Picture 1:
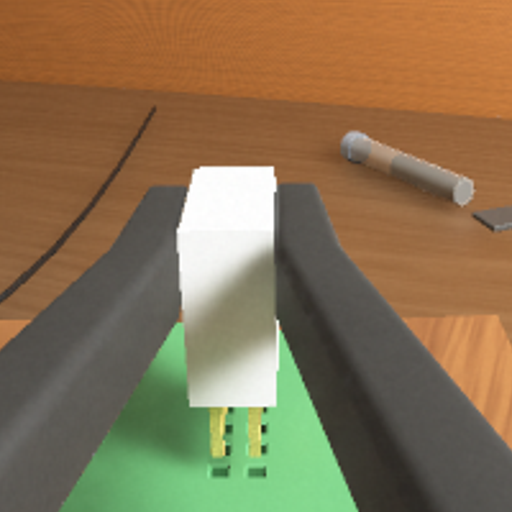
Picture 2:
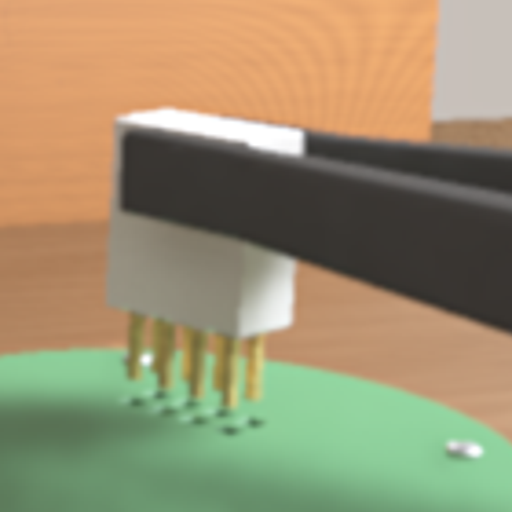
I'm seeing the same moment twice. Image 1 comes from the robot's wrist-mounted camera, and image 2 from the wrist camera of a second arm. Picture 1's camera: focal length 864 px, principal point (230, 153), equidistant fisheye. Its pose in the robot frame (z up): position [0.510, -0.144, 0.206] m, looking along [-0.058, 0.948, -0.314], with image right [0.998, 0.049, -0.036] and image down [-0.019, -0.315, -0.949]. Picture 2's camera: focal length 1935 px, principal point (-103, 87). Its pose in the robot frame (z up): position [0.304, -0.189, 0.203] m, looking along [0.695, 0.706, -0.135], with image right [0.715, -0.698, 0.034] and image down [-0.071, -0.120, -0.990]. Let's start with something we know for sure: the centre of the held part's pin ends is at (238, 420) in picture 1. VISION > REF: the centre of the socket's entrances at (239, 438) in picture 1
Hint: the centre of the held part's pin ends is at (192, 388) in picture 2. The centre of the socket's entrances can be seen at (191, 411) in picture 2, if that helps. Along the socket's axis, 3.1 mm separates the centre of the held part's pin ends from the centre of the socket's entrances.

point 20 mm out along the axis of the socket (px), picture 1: (234, 319)
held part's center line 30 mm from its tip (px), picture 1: (231, 230)
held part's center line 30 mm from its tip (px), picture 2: (204, 162)
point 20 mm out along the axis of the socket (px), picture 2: (200, 262)
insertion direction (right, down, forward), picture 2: [-0.03, 0.99, 0.14]
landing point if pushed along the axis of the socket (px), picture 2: (191, 411)
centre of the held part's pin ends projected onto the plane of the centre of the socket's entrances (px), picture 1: (239, 437)
